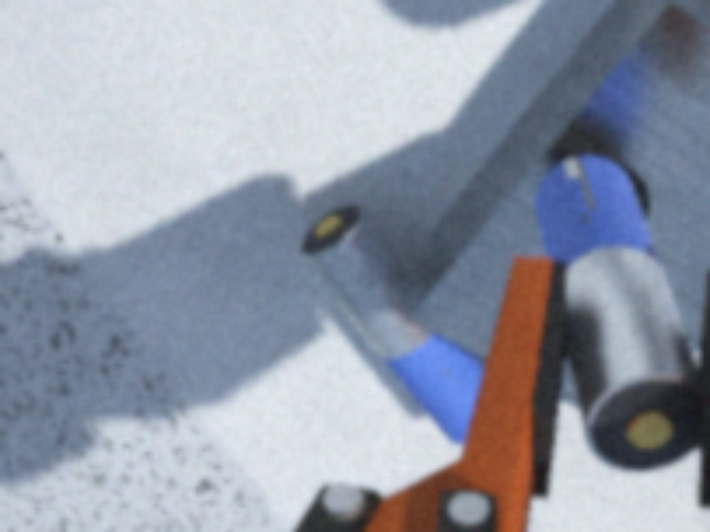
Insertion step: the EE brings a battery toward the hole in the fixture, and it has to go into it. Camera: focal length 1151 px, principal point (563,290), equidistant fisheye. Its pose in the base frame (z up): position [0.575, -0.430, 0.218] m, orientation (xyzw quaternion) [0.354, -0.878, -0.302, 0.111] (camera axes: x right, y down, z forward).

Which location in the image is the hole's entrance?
(600,202)
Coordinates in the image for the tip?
(583,199)
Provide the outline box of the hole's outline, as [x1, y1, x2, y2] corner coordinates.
[551, 159, 650, 243]
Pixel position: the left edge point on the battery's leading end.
(535,202)
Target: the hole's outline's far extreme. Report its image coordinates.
(600,243)
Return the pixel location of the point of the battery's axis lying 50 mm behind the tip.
(630,361)
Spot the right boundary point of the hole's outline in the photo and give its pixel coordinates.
(650,202)
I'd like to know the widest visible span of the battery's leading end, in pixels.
98 px
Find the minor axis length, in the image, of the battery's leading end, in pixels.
84 px
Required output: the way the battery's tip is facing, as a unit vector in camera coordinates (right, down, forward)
[-0.13, -0.55, 0.82]
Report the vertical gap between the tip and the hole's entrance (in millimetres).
8.6 mm
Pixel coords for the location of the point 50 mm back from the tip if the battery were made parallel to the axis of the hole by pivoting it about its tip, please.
(582,380)
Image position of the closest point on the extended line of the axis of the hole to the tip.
(601,227)
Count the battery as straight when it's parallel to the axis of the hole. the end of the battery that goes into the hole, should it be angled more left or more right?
right
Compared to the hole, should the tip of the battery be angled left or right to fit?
Right.
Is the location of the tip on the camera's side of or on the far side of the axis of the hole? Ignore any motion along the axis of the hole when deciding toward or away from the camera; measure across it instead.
camera's side
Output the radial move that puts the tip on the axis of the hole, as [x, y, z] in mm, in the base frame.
[-6.7, 2.2, 0.0]
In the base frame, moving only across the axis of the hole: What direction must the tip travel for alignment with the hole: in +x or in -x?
-x
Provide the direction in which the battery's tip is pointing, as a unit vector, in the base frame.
[0.06, 0.15, -0.99]
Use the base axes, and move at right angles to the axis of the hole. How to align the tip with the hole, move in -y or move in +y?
+y
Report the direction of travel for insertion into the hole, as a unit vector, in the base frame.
[0.00, 0.00, -1.00]
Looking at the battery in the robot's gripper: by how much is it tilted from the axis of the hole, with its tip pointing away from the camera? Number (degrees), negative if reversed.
+4
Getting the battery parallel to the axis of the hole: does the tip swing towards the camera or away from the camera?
towards
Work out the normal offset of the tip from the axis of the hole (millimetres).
7.1 mm
